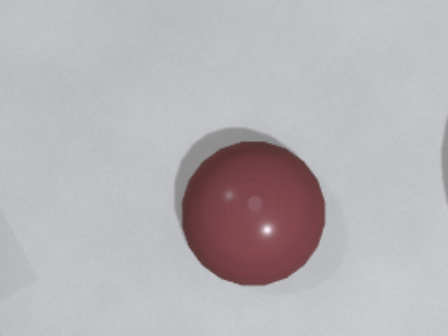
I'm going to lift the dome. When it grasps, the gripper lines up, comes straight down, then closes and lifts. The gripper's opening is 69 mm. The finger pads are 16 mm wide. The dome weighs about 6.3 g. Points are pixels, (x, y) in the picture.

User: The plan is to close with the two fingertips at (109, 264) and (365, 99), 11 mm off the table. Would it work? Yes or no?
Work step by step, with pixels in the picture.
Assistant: Way in: clear.
The fingers overlap it by 6 mm from their tips.
They meet a corner or a slope.
That's too steep for friction to hold.
Answer: No
